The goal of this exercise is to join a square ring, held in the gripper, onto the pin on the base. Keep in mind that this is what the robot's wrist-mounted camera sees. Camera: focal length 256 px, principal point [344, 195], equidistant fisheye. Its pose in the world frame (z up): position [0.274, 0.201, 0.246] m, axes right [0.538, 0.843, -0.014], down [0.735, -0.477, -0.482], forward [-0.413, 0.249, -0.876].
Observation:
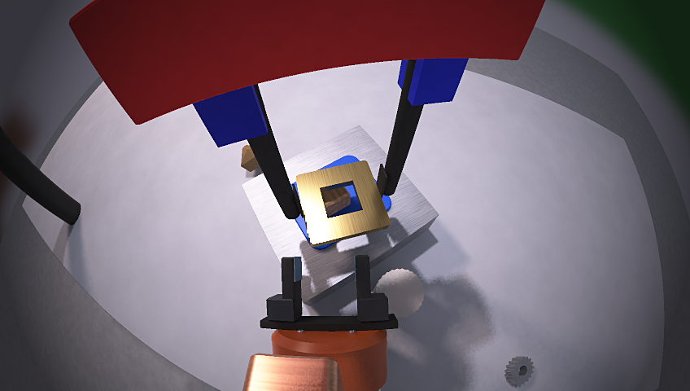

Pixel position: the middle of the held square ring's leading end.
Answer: [340, 202]

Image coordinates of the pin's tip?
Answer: [328, 189]

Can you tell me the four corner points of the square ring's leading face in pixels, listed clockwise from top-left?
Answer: [296, 179], [365, 164], [390, 227], [311, 248]

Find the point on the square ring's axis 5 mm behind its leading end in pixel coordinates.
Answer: [340, 199]

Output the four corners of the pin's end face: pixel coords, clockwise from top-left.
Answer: [311, 186], [333, 174], [347, 192], [324, 205]

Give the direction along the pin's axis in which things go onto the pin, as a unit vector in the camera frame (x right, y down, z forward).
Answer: [0.01, 0.48, 0.88]

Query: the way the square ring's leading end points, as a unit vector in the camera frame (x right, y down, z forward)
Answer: [-0.01, 0.49, 0.87]

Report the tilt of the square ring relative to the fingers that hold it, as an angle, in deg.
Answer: 2

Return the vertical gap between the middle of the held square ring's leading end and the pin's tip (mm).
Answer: 8.1

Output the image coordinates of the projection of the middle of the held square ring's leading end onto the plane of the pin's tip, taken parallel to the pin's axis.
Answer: [341, 207]

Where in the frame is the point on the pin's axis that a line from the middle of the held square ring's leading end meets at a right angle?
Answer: [328, 184]

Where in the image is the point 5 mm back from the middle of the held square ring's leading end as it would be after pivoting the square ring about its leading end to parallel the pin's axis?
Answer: [340, 199]

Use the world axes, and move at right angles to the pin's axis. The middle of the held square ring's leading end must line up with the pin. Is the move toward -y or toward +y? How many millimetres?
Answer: 0.4 mm +y

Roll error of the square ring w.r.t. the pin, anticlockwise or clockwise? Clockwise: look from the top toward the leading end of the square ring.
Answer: Clockwise

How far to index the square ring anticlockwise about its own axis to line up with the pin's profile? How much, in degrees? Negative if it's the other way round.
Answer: +17

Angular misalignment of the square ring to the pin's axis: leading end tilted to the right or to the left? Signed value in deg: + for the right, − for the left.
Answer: -1

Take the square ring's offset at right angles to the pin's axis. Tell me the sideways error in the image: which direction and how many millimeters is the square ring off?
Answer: Right, 8.4 mm

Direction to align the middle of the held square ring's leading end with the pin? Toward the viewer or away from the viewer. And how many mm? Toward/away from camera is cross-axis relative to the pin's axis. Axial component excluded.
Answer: 17.7 mm away

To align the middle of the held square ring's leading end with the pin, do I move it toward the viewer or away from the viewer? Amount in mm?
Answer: 17.7 mm away

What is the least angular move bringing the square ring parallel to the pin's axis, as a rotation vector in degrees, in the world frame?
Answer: [1, 0, 0]

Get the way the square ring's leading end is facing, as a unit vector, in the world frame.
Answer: [0.00, -0.02, -1.00]

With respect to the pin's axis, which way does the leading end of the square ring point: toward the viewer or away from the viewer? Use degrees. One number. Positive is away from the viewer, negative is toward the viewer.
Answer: -1

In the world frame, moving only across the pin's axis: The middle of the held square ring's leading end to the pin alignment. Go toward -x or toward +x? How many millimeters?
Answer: 19.6 mm -x
